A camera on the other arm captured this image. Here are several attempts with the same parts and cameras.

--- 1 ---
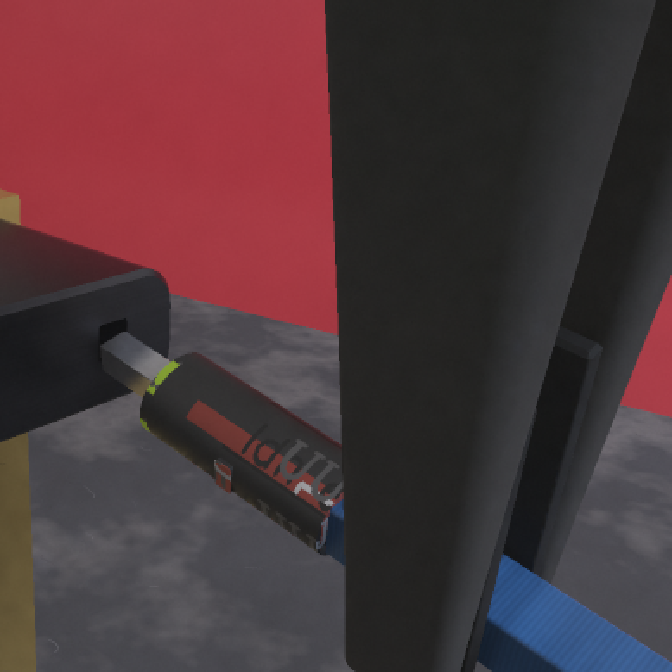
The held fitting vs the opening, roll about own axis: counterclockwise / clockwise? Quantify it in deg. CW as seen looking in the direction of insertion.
Counterclockwise, 16°
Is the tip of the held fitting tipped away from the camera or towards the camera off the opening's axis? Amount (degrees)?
Towards, 5°
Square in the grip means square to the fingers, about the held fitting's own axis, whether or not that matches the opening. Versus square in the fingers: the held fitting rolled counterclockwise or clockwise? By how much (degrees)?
Counterclockwise, 2°
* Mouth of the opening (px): (113, 339)
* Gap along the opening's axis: 0.6 mm

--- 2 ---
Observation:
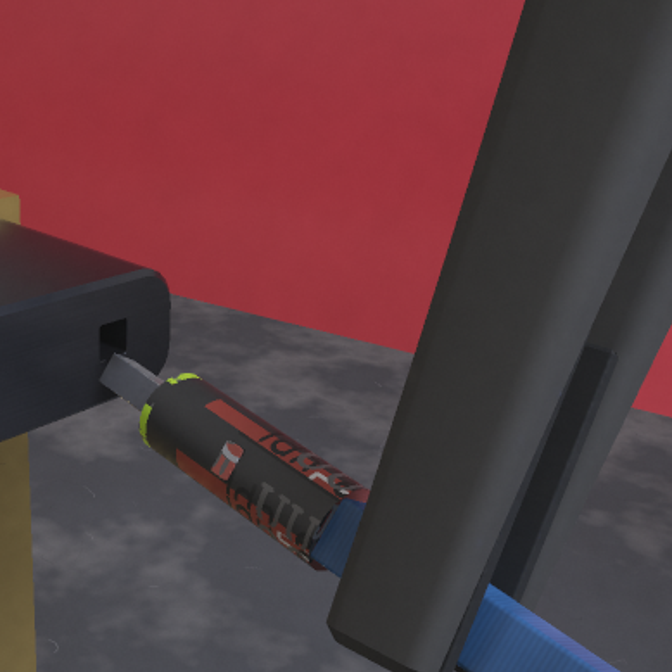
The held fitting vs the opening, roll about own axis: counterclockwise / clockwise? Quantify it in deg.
Clockwise, 29°
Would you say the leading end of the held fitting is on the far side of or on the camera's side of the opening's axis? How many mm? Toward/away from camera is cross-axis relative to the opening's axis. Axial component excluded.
Far side, 2.0 mm
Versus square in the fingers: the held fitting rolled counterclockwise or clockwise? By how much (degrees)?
0°
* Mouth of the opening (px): (113, 339)
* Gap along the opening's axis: 0.5 mm

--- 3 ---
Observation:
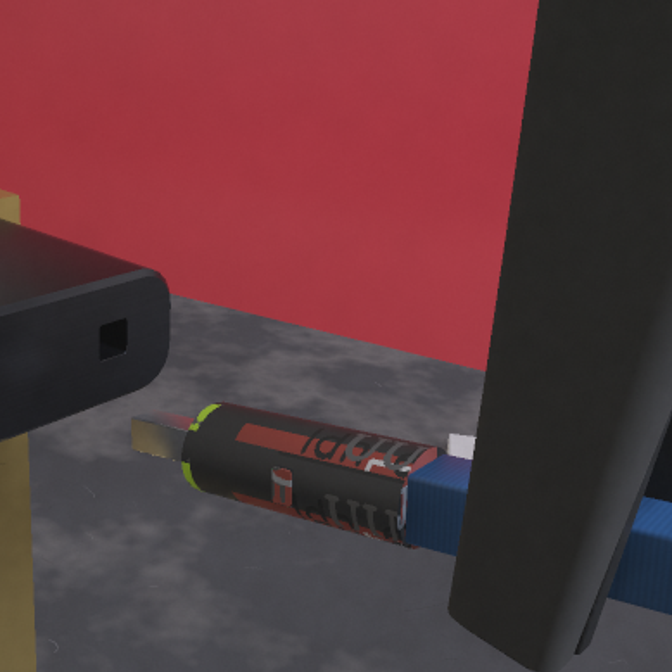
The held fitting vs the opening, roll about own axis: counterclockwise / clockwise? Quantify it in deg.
Clockwise, 3°
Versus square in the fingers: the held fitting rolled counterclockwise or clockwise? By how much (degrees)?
Clockwise, 8°
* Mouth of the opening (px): (113, 339)
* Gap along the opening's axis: 9.3 mm

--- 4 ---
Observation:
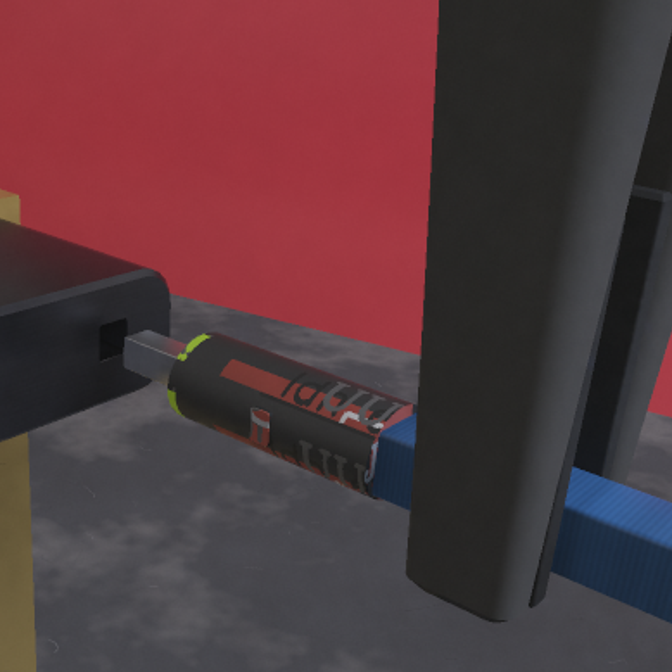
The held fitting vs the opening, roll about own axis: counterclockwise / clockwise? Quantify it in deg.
0°
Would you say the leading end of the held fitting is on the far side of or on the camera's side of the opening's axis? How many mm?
0.0 mm
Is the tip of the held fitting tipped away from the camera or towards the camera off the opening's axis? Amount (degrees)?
0°
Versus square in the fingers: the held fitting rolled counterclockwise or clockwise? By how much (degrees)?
0°
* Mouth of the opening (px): (113, 339)
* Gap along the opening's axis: 3.9 mm

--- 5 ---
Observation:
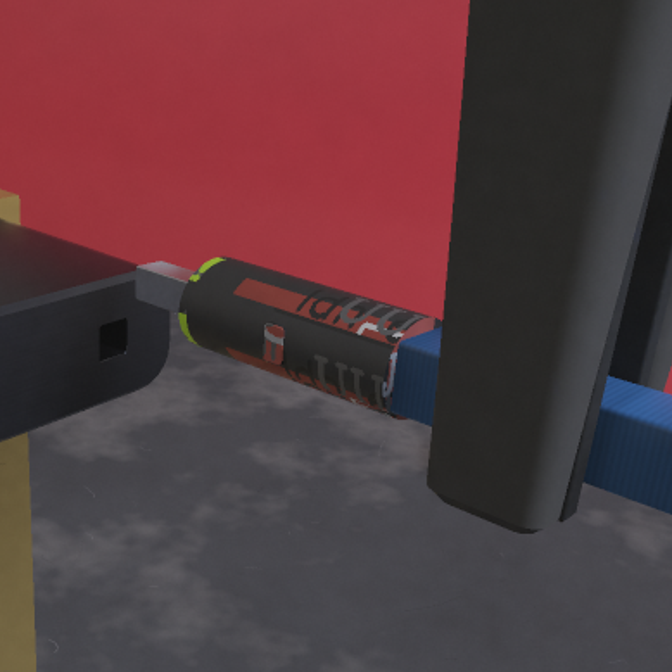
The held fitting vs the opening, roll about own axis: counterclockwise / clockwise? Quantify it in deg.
Clockwise, 2°
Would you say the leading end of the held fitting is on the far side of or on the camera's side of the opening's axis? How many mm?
Camera's side, 4.0 mm
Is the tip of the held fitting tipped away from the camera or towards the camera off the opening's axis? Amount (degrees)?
Away, 2°
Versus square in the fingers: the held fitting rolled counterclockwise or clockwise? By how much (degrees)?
0°
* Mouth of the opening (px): (113, 339)
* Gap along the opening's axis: 5.7 mm

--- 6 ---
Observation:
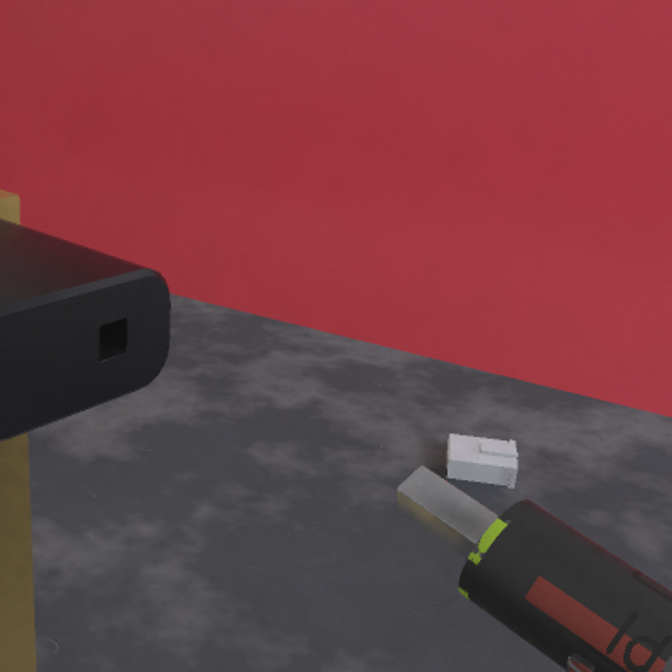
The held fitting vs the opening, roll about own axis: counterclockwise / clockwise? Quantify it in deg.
Counterclockwise, 26°
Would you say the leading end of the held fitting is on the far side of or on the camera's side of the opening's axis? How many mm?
Far side, 1.7 mm
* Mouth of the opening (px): (113, 339)
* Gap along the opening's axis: 44.3 mm
